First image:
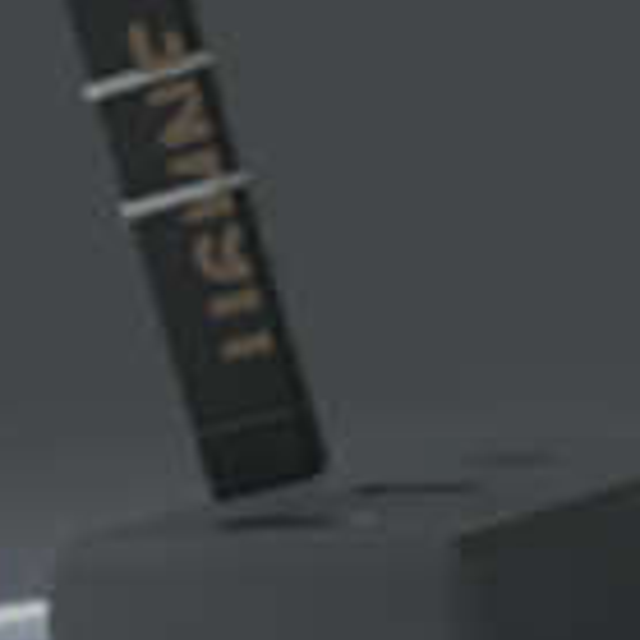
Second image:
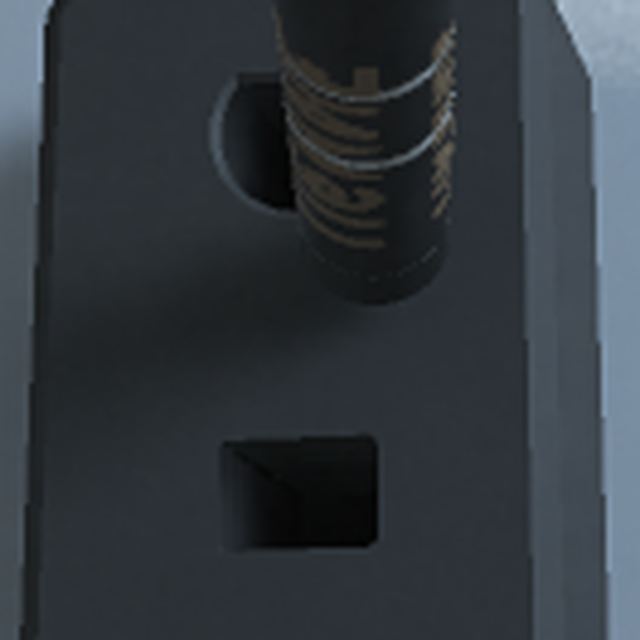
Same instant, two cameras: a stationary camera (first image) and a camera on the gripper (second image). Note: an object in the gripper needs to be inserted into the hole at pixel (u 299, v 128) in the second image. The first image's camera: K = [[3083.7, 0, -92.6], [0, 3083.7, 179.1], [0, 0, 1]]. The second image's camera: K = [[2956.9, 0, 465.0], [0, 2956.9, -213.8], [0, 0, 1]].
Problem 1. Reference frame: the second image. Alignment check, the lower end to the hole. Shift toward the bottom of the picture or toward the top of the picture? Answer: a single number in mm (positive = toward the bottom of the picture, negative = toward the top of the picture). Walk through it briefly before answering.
Lower end at (375, 236), hole at (299, 128)
Gap along the axis ≈ 2.3 mm
Pushed straight in, it lands at (381, 243)
Its miss has a component of 118.2 px toward the bottom of the picture
Scale that way ≈ 12.55 px/mm
Offset = 118.2 / 12.55 = 9.4 mm
Answer: -9.4
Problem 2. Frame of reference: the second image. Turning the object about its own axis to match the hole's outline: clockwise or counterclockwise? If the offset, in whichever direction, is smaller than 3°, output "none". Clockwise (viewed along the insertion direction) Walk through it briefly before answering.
Across its lower end, its midline runs from (310, 248) to (440, 224)
Matched to the hole, that would run from (309, 236) to (442, 236)
So it's rolled about 11° counterclockwise
Answer: clockwise
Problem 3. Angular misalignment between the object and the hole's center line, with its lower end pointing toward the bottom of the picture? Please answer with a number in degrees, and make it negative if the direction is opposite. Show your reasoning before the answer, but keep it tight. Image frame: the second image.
Lower end at (375, 236)
30 mm back along its center line: (367, 76)
If it were straight, that would be at (289, 135)
The difference has a component of 58.1 px toward the top of the picture
At about 14.36 px/mm, that's 58.1 / 14.36 = 4.0 mm
Its top leans asin(4.0 / 30) = 8° that way, so its lower end points toward the bottom of the picture
Answer: +8
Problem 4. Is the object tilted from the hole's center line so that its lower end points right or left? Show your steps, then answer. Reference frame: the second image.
Lower end at (375, 236)
30 mm back along its center line: (367, 76)
If it were straight, that would be at (289, 135)
The difference has a component of 75.1 px right
At about 14.52 px/mm, that's 75.1 / 14.52 = 5.2 mm
Its top leans asin(5.2 / 30) = 10° that way, so its lower end points left
Answer: left
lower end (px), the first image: (272, 486)
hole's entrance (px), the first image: (296, 521)
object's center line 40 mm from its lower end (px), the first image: (148, 70)
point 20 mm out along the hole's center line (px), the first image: (280, 296)
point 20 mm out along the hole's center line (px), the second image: (239, 56)
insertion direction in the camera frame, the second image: [0.17, 0.37, 0.92]
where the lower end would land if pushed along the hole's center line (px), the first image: (274, 511)
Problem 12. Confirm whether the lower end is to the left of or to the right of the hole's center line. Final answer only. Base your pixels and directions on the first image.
left
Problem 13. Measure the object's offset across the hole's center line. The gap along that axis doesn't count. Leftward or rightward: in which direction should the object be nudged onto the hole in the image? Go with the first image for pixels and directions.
Rightward
